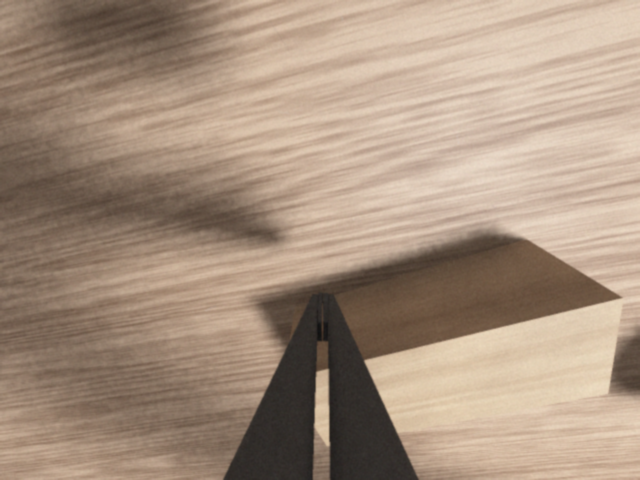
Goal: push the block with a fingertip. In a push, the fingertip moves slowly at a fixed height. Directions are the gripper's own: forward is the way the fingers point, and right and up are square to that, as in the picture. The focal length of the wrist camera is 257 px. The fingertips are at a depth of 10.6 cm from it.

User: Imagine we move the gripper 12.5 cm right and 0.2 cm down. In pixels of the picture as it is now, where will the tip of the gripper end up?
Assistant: [631, 308]

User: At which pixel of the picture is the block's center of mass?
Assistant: [426, 343]

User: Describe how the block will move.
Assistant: It slides, and turns clockwise by about 10° (seen from above).
